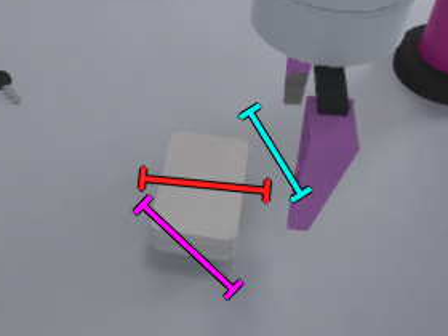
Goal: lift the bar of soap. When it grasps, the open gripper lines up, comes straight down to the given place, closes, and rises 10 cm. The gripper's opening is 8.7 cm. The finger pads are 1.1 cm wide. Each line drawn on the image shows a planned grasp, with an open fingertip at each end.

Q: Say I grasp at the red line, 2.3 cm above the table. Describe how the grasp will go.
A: It's held firmly, and lifts cleanly.
